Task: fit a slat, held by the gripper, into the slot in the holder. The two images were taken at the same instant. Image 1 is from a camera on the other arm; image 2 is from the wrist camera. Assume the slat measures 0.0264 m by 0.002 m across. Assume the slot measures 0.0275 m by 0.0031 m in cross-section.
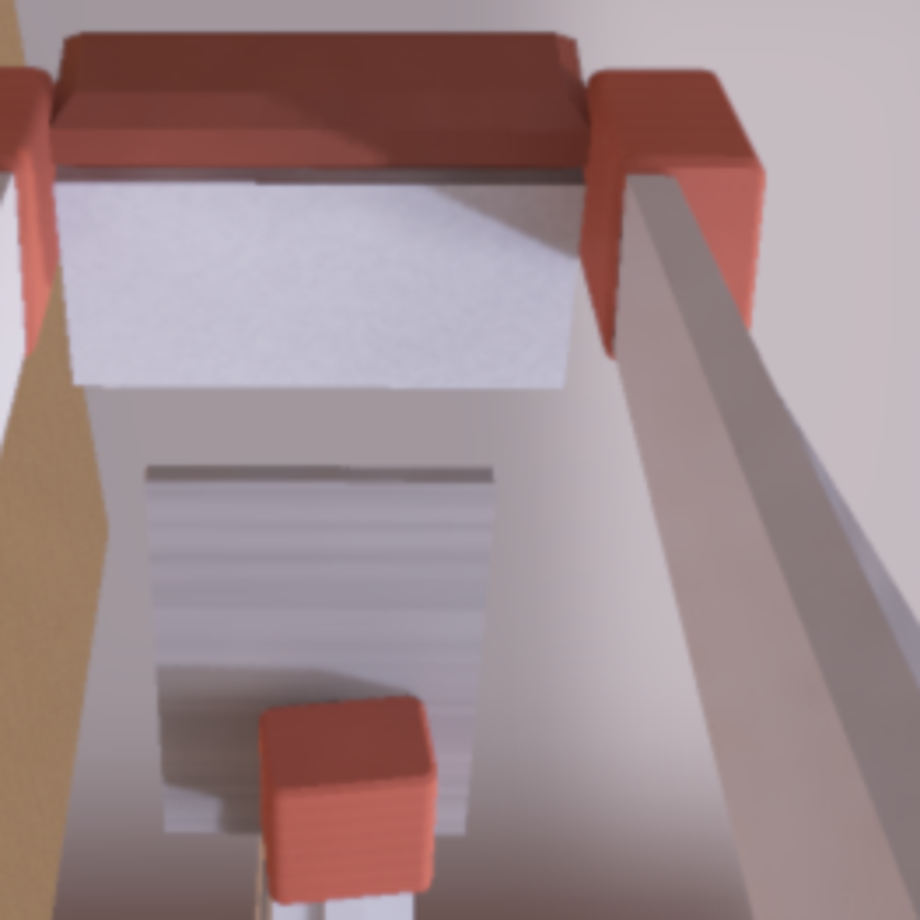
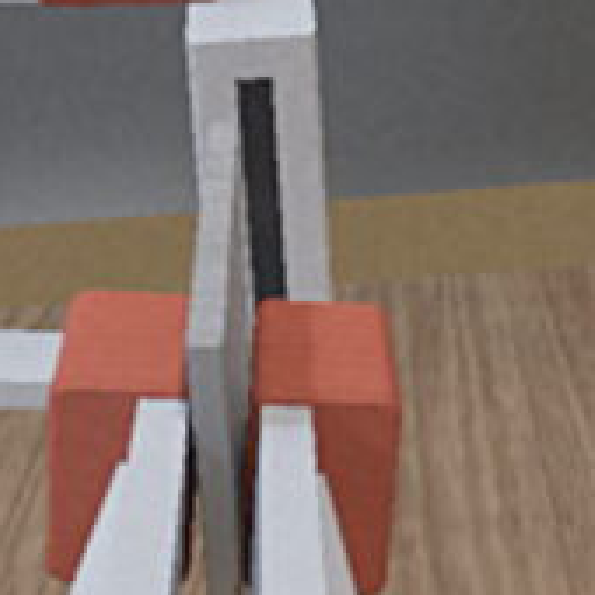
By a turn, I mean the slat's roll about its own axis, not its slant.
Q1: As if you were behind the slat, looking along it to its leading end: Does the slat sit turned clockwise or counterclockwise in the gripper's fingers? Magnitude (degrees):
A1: counterclockwise, 6.5°
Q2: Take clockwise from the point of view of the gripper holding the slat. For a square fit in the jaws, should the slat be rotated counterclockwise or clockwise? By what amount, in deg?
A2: clockwise, 6.5°
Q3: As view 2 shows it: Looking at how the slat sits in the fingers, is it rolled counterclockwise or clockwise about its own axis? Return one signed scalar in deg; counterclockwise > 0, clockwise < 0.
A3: 6.5
